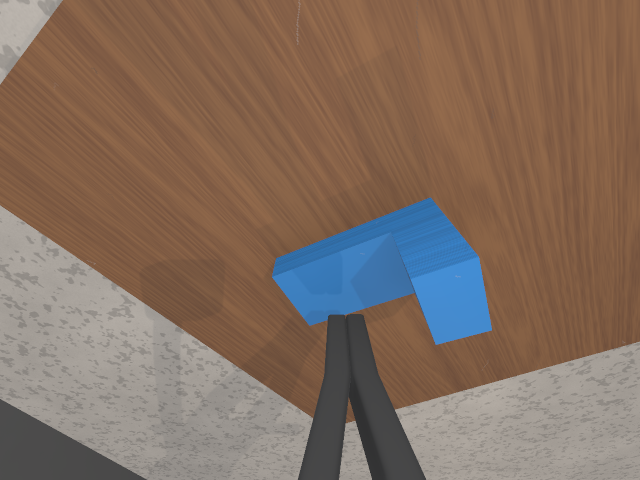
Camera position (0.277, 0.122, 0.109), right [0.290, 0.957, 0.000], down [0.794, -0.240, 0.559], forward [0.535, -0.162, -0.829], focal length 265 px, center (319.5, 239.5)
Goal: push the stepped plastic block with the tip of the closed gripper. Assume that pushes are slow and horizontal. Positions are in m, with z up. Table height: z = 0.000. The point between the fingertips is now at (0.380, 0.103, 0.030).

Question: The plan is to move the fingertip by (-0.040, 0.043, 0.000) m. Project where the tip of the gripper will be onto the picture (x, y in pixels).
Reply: (435, 239)

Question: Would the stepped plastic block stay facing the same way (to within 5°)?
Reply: No.
